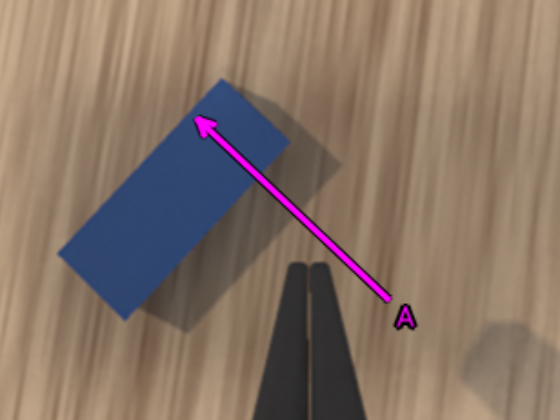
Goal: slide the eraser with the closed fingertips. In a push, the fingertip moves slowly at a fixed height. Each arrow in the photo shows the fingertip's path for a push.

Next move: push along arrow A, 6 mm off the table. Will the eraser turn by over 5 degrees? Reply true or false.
true
